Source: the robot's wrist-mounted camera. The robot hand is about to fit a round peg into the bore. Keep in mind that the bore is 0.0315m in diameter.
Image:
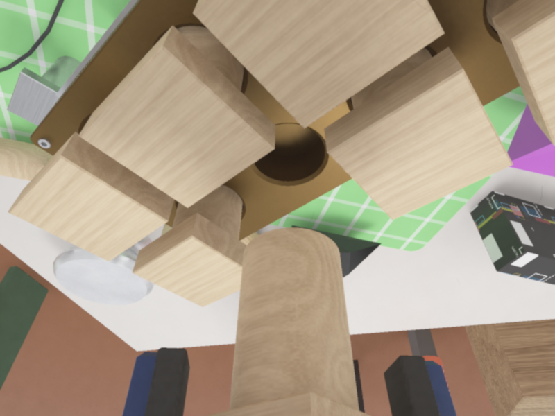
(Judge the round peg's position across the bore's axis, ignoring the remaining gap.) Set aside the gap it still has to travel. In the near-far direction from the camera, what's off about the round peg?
It's too near the camera.
